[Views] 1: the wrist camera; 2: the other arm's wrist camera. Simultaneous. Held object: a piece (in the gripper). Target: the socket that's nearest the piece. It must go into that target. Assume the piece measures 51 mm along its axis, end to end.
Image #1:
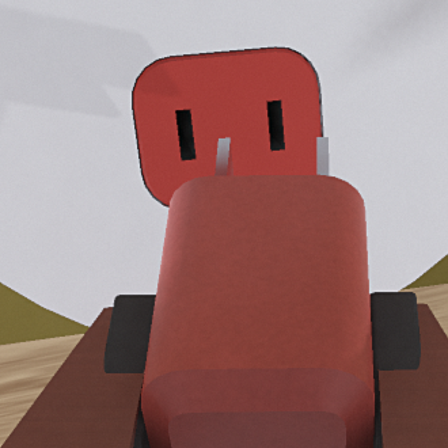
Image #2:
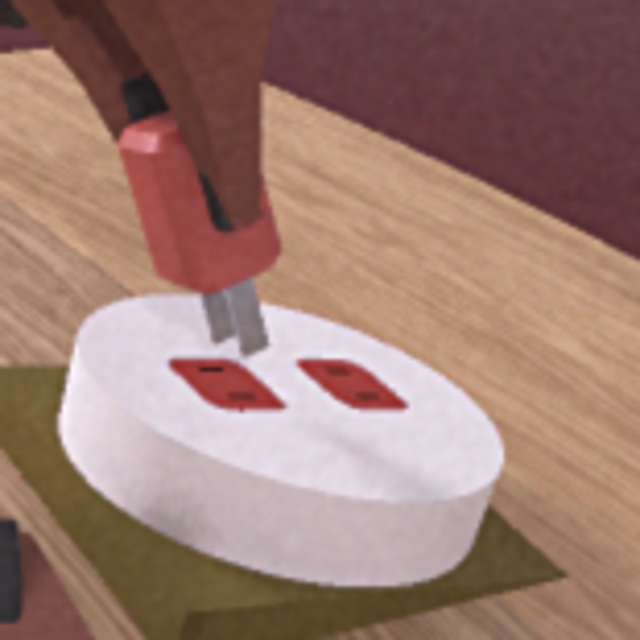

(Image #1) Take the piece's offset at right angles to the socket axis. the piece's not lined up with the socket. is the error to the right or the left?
to the right
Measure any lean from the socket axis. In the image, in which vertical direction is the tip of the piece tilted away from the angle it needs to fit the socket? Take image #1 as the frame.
Up
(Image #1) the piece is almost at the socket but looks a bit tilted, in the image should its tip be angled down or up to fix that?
its tip should be angled down.
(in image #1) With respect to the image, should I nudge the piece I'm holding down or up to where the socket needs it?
up
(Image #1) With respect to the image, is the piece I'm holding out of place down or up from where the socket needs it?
down
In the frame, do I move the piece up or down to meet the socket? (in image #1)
up
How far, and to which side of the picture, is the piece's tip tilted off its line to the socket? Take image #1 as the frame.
12° to the right
